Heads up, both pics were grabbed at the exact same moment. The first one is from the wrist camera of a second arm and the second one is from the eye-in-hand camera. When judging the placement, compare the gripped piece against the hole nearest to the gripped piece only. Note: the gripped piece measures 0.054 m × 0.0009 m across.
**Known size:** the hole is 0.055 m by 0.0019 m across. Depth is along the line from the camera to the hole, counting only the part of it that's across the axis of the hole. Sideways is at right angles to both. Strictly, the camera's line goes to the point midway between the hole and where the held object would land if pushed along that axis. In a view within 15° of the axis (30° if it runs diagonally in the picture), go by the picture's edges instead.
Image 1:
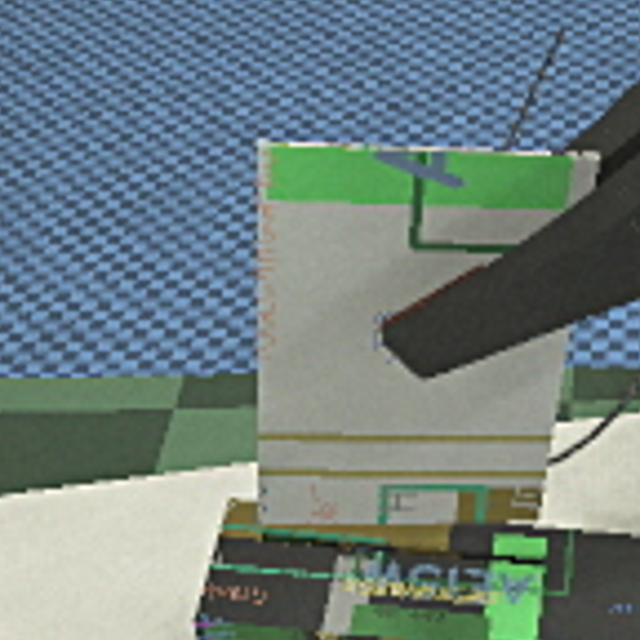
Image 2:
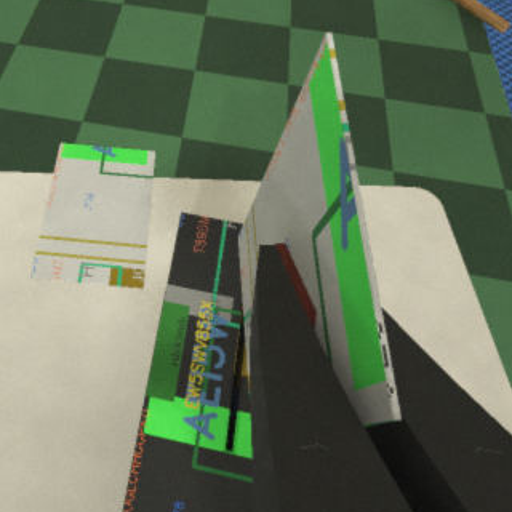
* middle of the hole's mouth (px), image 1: (402, 547)
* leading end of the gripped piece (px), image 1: (399, 522)
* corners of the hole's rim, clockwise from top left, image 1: (265, 531), (539, 556), (539, 563), (263, 538)
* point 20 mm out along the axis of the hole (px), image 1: (400, 475)
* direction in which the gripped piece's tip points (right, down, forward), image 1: [-0.14, 0.68, 0.72]
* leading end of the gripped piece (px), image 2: (246, 333)
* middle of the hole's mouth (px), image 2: (242, 342)
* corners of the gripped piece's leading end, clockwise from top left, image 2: (238, 241), (241, 241), (256, 440), (252, 440)
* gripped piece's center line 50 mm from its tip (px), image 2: (291, 276)
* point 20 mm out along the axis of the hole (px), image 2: (255, 319)
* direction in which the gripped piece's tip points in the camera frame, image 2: [0.02, 0.45, 0.89]
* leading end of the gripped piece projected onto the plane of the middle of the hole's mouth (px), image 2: (242, 340)
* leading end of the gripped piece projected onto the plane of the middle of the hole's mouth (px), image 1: (400, 547)
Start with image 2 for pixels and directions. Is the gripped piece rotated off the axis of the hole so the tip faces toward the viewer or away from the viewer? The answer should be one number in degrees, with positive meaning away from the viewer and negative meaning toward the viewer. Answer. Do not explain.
4
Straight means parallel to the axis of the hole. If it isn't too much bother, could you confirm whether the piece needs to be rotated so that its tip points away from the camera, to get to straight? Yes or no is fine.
No
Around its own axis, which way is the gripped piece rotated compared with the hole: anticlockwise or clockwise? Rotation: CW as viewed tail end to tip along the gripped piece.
anticlockwise
